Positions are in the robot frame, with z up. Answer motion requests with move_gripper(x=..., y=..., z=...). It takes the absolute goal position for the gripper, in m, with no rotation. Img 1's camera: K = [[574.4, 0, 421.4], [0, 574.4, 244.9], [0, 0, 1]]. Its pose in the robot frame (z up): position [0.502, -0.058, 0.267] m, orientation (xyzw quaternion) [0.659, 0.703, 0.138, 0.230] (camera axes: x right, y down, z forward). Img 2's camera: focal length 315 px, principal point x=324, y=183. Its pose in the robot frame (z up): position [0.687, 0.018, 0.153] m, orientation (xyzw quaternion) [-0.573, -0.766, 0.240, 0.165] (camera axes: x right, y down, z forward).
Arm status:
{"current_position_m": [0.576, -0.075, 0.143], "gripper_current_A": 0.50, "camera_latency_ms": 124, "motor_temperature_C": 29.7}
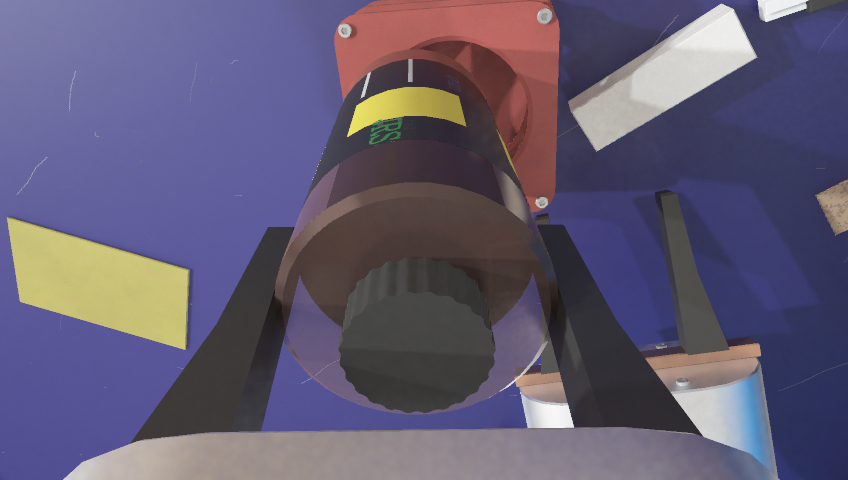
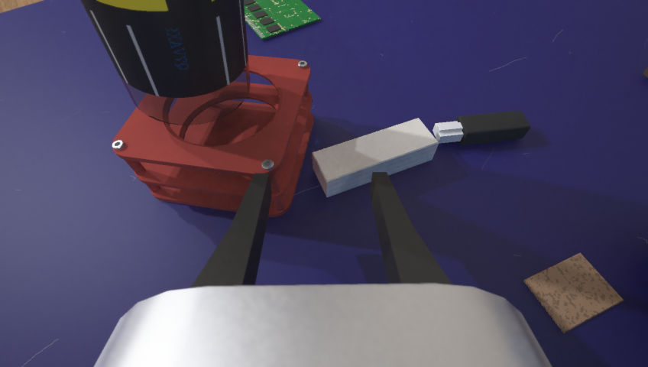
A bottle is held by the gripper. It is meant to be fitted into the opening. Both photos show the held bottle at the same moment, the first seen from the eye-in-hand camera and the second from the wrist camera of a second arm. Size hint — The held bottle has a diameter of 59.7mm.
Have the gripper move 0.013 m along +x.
move_gripper(x=0.589, y=-0.075, z=0.143)
